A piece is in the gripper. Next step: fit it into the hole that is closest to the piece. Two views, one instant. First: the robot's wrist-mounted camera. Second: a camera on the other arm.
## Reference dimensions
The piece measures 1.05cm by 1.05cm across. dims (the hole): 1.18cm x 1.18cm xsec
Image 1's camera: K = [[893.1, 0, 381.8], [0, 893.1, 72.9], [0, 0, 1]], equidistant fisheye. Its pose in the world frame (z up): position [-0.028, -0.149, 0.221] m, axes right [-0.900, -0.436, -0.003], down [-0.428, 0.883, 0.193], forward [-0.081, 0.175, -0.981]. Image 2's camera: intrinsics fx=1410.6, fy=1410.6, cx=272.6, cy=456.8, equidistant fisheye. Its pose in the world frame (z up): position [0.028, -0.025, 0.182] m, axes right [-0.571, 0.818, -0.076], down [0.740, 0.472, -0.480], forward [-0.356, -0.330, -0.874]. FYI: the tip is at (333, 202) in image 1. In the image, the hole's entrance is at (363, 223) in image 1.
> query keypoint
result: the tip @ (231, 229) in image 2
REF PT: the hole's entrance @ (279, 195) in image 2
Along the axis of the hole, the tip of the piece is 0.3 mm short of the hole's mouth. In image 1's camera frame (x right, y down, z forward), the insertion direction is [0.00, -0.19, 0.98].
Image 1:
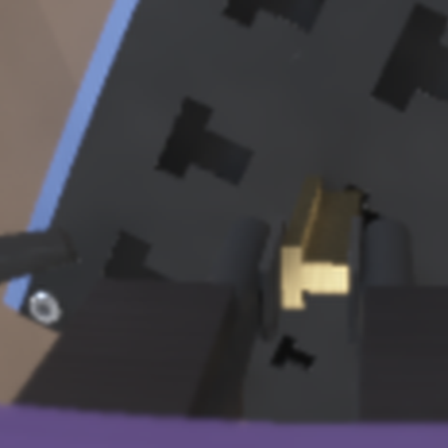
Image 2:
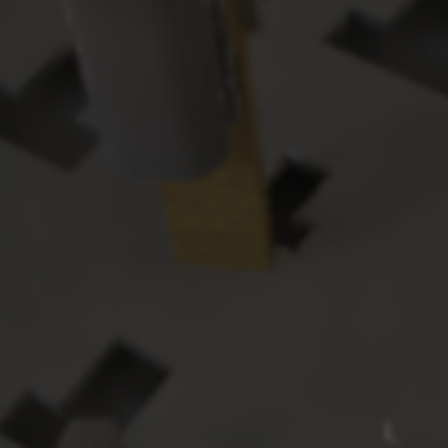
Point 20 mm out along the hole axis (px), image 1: (360, 264)
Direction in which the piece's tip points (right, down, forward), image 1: [0.03, -0.20, 0.98]
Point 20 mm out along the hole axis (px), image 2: (265, 74)
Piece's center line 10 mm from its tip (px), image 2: (222, 174)
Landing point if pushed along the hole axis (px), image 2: (231, 231)
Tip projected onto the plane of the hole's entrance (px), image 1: (333, 201)

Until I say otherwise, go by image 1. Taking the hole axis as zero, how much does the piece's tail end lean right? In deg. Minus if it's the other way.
-1

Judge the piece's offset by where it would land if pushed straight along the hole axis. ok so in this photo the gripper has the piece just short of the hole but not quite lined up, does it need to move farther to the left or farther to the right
farther to the right

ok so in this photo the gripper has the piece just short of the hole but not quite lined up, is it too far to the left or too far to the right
too far to the left

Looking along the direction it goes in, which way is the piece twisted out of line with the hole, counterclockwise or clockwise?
It's twisted 26° counterclockwise out of line.

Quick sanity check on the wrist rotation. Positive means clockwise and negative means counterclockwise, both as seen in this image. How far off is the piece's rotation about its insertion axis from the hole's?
-26°

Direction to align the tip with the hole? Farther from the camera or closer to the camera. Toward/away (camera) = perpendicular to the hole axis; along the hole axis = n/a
Farther

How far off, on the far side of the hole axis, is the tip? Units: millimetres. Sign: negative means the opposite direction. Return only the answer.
-3.9
